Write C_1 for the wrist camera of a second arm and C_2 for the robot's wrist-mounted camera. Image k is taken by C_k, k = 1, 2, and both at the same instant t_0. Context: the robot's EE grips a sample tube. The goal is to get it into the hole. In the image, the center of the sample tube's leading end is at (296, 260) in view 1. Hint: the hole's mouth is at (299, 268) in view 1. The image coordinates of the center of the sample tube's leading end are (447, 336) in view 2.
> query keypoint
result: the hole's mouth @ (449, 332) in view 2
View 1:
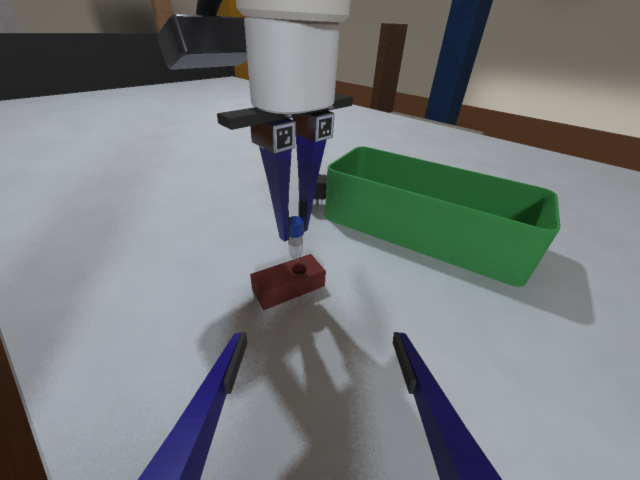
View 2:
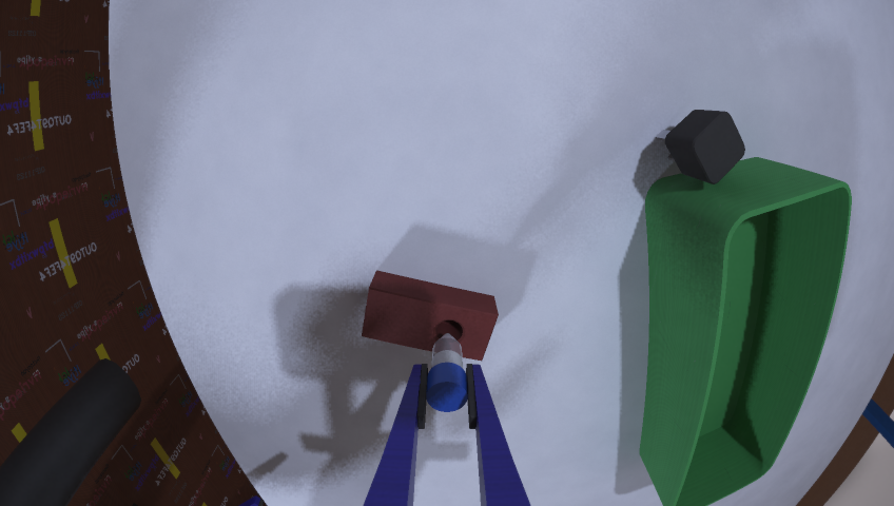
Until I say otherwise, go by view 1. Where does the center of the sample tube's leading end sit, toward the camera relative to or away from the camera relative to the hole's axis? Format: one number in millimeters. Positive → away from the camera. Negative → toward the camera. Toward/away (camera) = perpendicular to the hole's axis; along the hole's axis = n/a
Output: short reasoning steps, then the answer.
View 1: leading end at (296, 260), hole at (299, 268)
View 2: leading end at (447, 336), hole at (449, 332)
Let g be the gap along the axis, d the offset away from view 1's camera, and s the offset to the right in view 1
s ≈ -2.7 mm
In view 1 it looks 6.9 mm out along the axis: 0.74 g + 0.67 d = 6.9
In view 2 it looks 1.4 mm out along the axis: 0.55 g - 0.63 d + 0.55 s = 1.4
Solving: g = 7.5 mm, d = 2.0 mm
Answer: +2.0

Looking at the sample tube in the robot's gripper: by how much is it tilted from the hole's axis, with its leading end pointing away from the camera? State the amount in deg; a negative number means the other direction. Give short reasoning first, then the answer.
If it were straight, the sample tube would be seen about 49° from end-on
It's seen about 50° from end-on
Its tail end leans 50 - 49 = 1° away from the camera, so its leading end points toward the camera
Answer: -1
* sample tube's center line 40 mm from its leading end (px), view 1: (294, 222)
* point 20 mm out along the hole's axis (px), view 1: (299, 251)
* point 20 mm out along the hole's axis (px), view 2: (449, 358)
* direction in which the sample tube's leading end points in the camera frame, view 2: [0.01, -0.33, 0.94]
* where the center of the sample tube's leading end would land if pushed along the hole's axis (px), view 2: (447, 327)
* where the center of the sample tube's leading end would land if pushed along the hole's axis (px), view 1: (296, 267)

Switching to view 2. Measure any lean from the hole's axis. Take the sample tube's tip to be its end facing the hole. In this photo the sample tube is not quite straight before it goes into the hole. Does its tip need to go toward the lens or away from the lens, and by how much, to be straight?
Toward the lens, 2°
